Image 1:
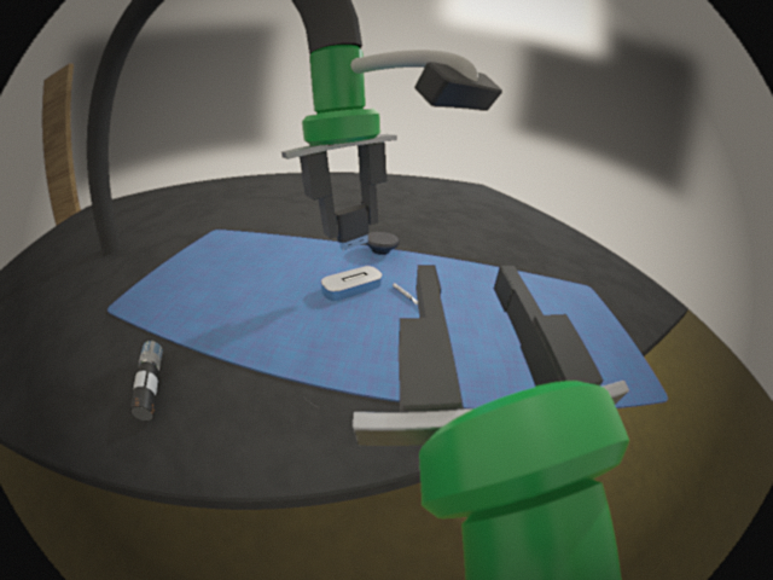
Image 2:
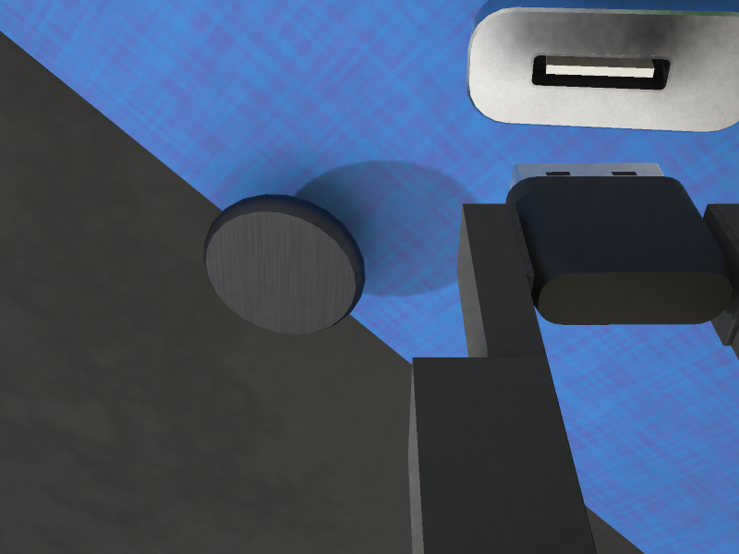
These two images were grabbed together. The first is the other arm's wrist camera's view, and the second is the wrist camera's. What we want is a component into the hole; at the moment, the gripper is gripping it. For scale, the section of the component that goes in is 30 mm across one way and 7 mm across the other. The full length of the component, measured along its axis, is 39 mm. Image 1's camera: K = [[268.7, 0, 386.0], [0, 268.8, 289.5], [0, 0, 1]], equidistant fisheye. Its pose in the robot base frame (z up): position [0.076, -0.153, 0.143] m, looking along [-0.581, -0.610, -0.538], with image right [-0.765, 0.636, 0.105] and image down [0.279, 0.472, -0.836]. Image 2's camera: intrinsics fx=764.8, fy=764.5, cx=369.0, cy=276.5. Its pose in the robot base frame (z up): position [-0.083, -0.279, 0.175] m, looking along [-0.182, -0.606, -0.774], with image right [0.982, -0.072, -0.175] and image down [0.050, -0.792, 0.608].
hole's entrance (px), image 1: [354, 276]
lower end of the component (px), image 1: [354, 245]
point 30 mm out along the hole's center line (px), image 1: [356, 250]
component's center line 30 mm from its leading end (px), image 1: [351, 218]
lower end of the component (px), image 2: [583, 177]
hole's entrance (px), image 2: [599, 72]
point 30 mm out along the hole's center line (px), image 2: [608, 132]
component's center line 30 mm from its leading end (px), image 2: [620, 265]
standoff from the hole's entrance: 31.5 mm
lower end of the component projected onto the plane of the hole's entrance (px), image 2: [577, 110]
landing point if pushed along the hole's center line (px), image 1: [353, 271]
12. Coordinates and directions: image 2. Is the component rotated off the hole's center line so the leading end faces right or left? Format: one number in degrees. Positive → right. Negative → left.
-9
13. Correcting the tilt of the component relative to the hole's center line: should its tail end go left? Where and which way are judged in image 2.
yes
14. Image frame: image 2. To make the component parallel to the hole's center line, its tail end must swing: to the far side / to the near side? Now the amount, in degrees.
near side, 3 degrees
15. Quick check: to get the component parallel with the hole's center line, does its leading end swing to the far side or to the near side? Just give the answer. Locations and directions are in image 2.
far side
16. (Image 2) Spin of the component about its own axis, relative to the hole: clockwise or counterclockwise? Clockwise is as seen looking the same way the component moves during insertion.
clockwise
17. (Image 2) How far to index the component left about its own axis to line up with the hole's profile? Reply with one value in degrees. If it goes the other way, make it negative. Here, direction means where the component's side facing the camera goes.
+2
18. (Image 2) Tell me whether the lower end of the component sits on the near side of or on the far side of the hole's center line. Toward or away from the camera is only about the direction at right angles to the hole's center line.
far side
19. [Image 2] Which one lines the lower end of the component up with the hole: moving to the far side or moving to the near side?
near side
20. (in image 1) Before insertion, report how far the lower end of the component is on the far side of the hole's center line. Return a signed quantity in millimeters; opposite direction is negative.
+10.1
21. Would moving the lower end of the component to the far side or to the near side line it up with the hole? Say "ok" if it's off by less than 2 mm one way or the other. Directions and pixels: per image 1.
near side
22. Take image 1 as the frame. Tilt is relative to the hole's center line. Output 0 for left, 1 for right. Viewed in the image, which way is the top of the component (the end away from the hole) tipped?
0
